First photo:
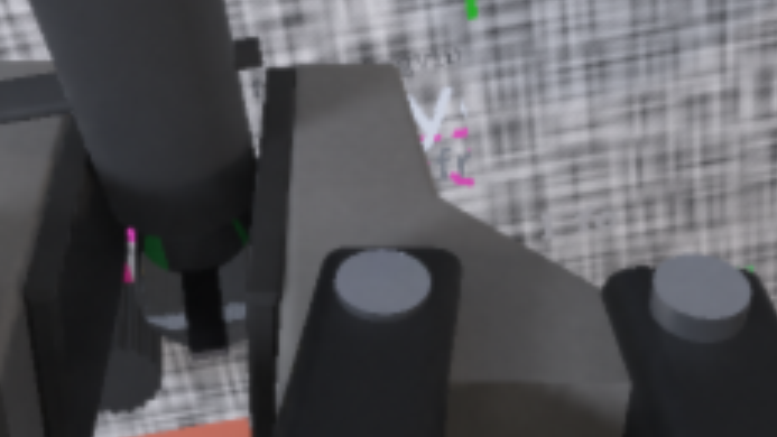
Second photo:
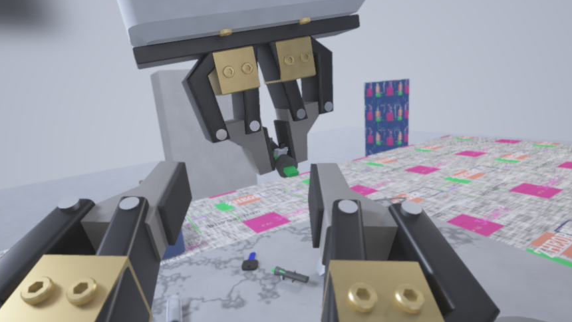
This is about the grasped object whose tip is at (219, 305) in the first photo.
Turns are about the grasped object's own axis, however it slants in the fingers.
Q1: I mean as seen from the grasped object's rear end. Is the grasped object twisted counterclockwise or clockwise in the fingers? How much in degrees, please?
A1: 10° counterclockwise
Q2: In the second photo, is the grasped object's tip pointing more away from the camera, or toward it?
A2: Toward
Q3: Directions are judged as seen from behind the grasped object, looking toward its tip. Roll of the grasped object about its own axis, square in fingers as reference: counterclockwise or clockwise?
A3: Counterclockwise
